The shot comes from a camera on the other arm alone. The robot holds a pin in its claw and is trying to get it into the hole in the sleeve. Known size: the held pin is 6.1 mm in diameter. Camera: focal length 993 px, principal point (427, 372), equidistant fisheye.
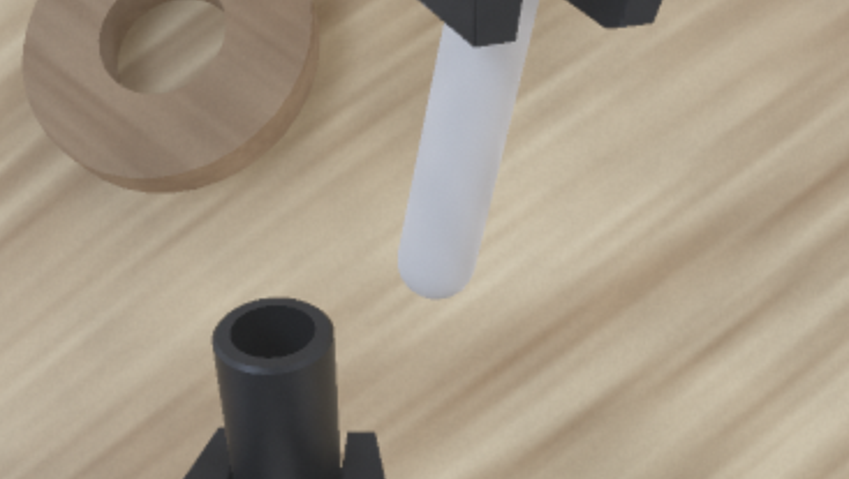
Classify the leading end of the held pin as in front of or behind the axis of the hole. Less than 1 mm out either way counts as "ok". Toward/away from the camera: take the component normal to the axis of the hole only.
in front
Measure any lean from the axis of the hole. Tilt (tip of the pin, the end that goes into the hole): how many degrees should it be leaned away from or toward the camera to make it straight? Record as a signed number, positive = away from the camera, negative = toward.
5°
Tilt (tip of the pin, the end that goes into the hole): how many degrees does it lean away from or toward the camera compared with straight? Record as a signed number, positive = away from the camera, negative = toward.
-5°
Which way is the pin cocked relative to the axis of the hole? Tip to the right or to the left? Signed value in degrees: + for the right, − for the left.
-10
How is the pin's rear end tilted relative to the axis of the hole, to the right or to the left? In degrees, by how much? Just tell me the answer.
right, 10°
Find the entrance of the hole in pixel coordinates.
(272, 330)
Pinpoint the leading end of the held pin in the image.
(429, 293)
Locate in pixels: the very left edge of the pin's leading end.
(412, 291)
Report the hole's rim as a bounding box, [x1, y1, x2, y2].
[229, 305, 315, 358]
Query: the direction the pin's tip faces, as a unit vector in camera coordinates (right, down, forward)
[-0.19, 0.81, 0.55]
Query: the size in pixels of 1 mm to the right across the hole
11.5
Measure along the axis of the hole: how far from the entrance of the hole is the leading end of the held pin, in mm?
7 mm
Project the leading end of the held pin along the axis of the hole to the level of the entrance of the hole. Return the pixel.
(427, 360)
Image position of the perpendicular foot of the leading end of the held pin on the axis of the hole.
(266, 265)
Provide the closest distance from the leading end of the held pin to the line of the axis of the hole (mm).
14 mm
